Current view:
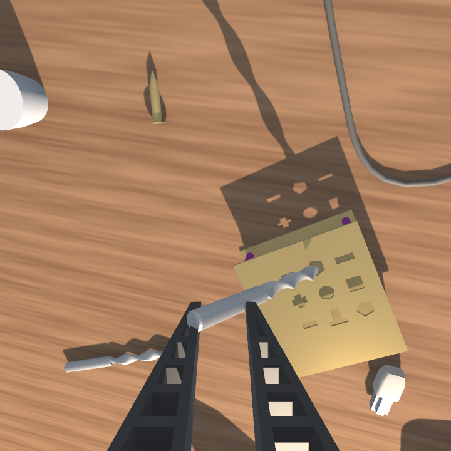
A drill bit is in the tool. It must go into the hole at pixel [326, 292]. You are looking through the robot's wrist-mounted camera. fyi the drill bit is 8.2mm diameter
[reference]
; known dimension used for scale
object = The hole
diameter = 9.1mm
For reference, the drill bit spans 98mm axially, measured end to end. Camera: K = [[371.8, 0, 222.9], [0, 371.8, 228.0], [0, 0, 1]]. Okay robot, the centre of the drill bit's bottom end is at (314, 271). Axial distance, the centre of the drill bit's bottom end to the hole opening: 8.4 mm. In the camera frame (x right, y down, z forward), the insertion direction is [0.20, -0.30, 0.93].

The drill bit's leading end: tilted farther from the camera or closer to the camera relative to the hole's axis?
farther
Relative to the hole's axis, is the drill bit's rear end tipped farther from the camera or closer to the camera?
closer
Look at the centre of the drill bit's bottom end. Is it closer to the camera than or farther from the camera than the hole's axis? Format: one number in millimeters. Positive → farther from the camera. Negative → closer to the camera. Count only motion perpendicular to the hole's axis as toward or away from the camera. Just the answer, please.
-18
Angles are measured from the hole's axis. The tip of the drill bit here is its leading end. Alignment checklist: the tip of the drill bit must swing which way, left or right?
left
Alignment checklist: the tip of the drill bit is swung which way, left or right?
right
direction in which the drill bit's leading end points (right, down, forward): [0.64, -0.10, 0.76]
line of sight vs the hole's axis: 27 degrees
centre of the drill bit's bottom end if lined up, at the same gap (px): (327, 299)
